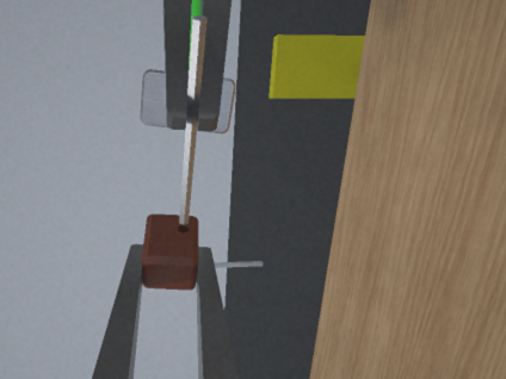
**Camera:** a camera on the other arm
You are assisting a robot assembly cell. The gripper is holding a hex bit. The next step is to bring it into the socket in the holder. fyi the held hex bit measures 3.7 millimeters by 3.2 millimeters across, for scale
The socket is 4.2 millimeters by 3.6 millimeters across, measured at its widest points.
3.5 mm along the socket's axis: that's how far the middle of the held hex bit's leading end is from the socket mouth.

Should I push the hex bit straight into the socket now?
Yes. It's lined up and straight, so guide it straight in.

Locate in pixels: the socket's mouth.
[183, 228]

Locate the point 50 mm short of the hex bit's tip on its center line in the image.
[195, 79]

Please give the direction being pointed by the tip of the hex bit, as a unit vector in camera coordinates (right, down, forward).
[-0.04, 0.66, 0.75]

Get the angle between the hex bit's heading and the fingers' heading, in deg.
70 degrees

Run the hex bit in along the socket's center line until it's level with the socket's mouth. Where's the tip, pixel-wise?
[183, 228]

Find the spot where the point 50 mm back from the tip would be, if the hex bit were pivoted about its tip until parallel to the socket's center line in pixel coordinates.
[193, 79]

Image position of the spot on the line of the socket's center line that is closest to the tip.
[183, 221]

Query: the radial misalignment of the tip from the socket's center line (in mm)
0.0 mm
